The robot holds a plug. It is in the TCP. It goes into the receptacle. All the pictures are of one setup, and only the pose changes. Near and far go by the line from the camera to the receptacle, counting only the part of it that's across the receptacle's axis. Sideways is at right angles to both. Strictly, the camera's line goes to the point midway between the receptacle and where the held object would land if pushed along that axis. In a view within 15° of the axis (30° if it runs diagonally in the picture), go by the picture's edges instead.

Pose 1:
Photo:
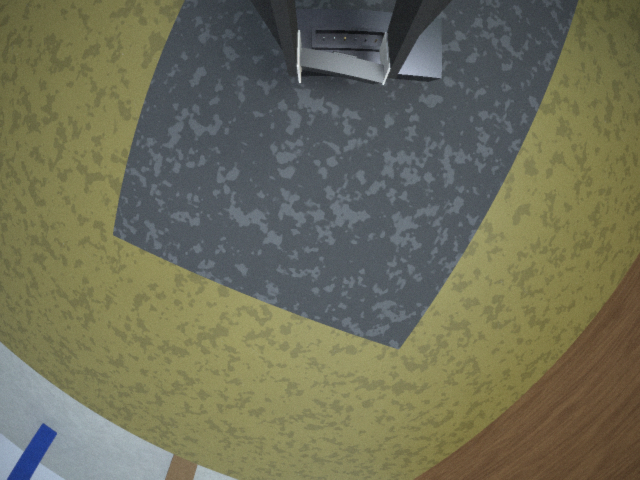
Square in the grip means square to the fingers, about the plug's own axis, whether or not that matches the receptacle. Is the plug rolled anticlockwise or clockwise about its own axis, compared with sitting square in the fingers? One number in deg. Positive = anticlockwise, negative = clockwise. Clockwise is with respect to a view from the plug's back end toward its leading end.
-11
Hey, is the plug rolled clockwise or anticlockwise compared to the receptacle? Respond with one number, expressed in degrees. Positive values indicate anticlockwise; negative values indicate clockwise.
-11
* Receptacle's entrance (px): (350, 37)

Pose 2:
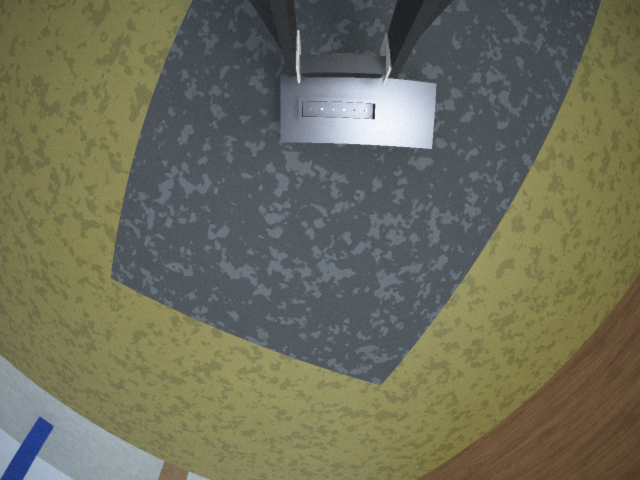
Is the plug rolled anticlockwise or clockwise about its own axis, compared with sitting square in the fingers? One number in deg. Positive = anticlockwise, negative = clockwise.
0
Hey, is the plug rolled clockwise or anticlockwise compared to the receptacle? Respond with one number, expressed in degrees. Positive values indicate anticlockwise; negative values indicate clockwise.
1
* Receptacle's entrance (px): (338, 109)

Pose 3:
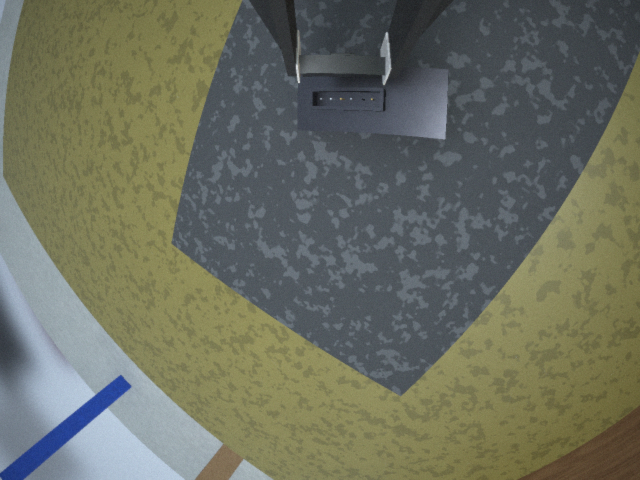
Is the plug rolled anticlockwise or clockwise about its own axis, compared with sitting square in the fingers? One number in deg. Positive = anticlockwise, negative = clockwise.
0
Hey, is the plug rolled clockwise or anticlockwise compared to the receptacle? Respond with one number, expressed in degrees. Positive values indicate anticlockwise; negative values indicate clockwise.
0
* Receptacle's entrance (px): (344, 98)

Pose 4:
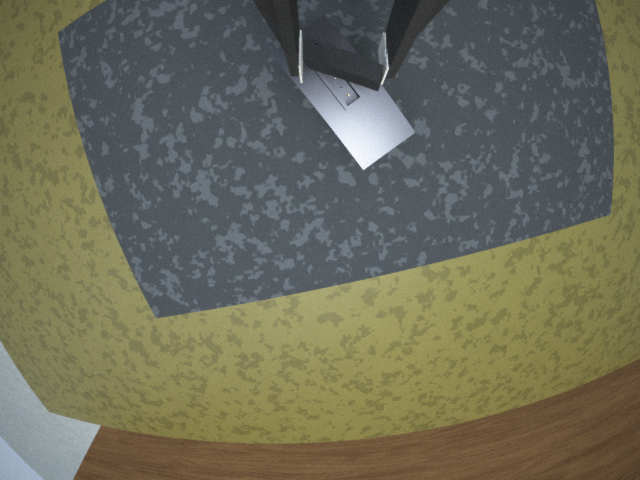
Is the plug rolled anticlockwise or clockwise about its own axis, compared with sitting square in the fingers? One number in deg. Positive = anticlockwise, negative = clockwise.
-22
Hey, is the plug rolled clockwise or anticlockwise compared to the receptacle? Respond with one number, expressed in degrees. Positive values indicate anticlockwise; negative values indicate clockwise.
32
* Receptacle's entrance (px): (332, 73)

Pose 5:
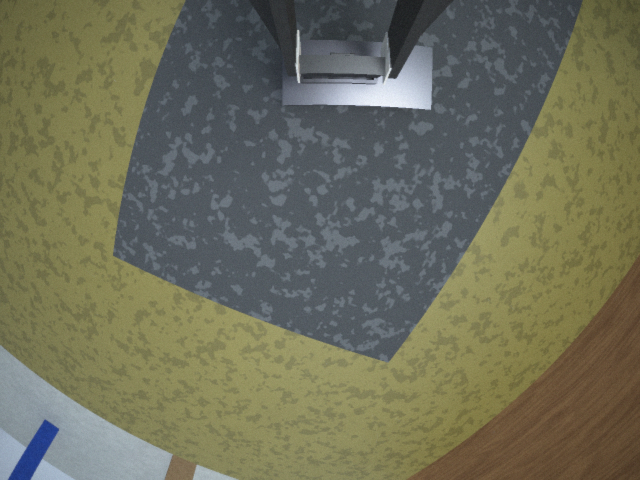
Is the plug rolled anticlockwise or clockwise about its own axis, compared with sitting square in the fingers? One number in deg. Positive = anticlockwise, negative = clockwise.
0
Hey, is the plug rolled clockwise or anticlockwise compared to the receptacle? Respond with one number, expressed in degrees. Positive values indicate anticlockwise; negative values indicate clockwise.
0
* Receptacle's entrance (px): (339, 71)

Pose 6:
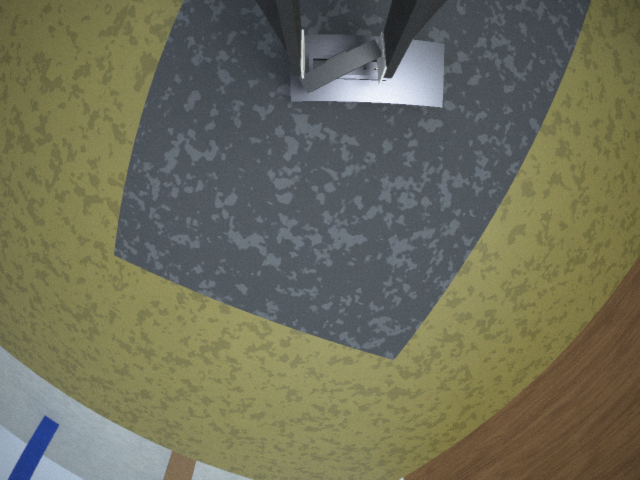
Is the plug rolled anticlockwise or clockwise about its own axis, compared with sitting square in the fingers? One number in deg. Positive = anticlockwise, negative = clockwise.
29
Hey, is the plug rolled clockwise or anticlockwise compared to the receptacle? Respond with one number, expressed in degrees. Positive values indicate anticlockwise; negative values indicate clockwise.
29
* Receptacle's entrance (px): (349, 67)

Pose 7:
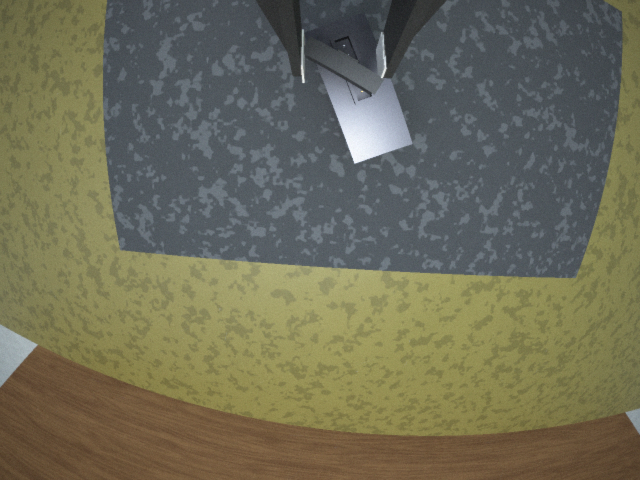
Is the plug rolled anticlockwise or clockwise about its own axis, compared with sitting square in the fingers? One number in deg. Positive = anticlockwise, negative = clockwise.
-30
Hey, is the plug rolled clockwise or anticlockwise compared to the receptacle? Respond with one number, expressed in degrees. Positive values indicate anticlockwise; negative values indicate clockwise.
38
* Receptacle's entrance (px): (353, 68)
